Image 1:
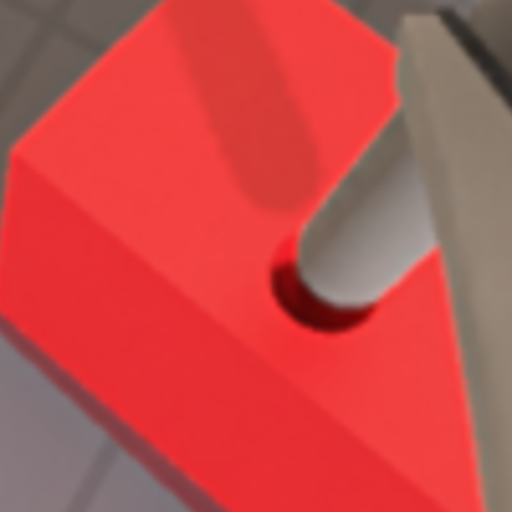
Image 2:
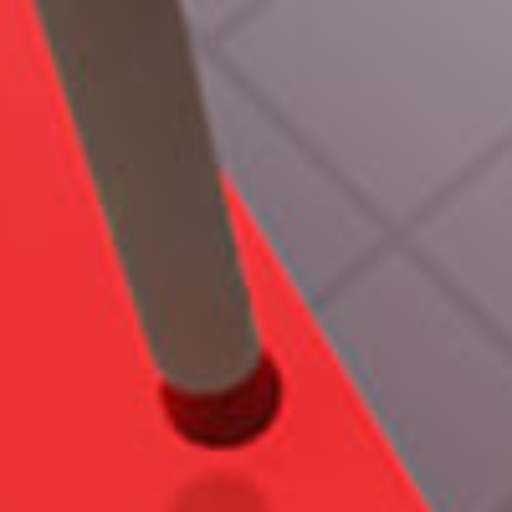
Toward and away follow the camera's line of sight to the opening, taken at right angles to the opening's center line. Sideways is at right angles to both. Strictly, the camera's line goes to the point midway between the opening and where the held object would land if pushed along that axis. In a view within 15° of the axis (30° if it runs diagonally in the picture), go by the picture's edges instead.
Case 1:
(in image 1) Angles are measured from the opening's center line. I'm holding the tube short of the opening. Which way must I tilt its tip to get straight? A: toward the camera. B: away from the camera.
A
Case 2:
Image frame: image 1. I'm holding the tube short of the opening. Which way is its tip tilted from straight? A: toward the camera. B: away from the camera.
B
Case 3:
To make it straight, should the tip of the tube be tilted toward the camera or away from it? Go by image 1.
The tip should be tilted 9° toward the camera.
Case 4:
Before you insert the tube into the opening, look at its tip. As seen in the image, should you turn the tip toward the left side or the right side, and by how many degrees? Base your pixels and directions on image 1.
The right side, 4 degrees
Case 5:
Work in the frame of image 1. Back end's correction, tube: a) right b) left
b
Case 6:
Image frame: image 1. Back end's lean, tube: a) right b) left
a
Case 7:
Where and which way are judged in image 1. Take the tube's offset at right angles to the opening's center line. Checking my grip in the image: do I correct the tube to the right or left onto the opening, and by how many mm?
Left, 0.8 mm
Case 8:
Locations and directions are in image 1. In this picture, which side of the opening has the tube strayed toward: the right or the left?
It has strayed toward the right.
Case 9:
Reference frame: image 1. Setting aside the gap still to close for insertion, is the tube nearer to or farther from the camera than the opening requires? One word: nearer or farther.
nearer
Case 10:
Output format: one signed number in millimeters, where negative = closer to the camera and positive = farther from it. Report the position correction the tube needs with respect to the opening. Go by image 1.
1.3
